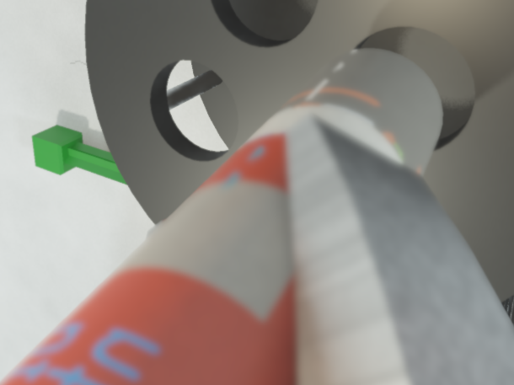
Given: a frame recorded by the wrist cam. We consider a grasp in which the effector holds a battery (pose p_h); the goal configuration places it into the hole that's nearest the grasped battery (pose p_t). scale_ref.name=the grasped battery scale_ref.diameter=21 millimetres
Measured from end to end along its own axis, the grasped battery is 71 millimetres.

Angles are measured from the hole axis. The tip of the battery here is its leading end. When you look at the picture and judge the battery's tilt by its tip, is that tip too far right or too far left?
The tip is too far left.
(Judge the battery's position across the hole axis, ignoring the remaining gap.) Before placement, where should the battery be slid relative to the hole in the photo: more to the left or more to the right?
It should be slid more to the right.
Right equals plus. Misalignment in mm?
-1.7 mm
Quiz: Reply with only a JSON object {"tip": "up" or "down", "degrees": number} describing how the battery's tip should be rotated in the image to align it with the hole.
{"tip": "down", "degrees": 4}
